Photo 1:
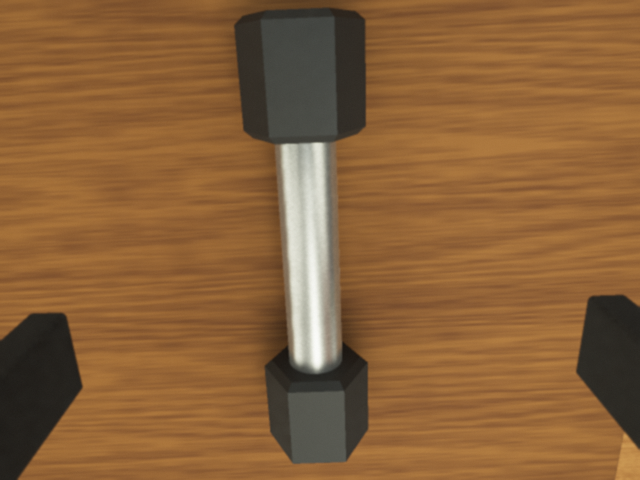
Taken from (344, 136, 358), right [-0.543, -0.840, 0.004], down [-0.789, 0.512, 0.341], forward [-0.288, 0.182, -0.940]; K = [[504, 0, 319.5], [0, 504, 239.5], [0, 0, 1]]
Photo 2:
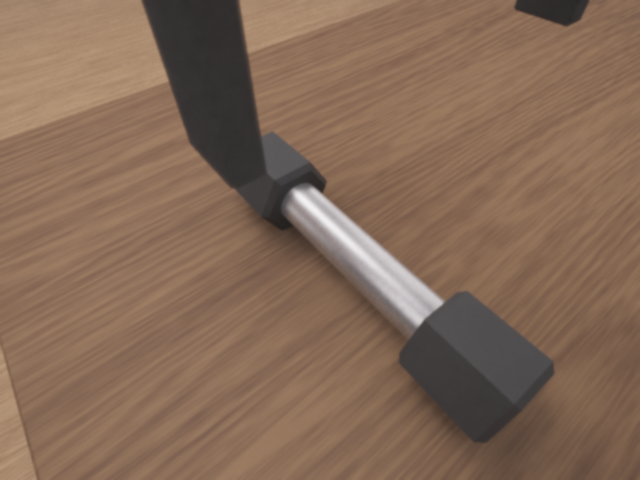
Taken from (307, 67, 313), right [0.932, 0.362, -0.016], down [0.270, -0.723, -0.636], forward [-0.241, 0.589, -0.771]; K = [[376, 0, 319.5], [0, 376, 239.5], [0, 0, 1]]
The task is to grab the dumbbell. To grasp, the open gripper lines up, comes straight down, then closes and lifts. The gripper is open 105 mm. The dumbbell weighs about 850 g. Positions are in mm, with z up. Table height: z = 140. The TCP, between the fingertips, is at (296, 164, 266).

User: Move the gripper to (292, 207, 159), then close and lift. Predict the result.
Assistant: It's held firmly, and lifts cleanly.
